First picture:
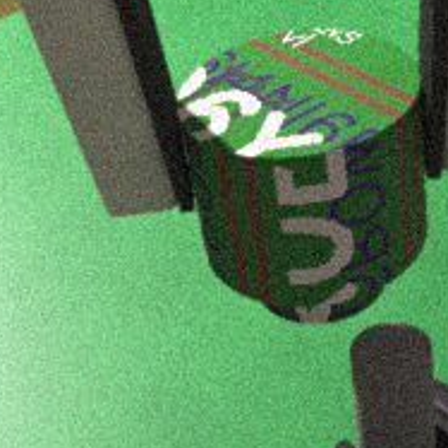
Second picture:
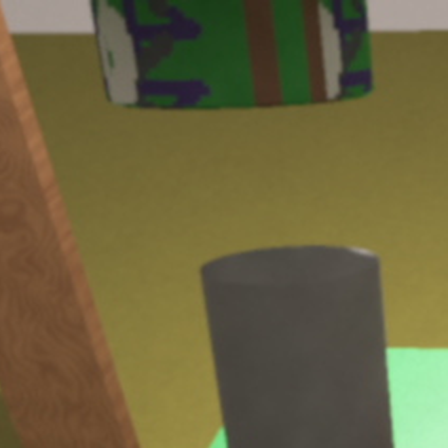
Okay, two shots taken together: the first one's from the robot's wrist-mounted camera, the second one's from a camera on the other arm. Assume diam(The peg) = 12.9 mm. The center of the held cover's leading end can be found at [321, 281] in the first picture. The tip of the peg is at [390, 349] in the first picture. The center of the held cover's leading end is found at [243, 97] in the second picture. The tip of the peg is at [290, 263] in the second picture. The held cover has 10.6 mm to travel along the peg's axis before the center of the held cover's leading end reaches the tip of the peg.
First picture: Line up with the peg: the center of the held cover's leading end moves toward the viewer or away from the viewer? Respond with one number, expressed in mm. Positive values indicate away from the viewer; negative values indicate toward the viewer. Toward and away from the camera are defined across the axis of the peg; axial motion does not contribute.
-5.3
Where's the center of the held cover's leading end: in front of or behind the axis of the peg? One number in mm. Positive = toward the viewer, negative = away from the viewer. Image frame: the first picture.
-5.3
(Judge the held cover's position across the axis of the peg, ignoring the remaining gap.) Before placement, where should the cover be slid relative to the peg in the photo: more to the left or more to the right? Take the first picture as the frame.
It should be slid more to the right.
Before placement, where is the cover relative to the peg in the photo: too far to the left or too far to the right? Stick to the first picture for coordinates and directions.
It's too far to the left.
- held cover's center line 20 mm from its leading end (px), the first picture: [307, 170]
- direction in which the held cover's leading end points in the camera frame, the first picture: [0.13, 0.71, 0.70]
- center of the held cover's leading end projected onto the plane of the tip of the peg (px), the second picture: [261, 237]
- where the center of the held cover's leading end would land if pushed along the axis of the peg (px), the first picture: [327, 333]
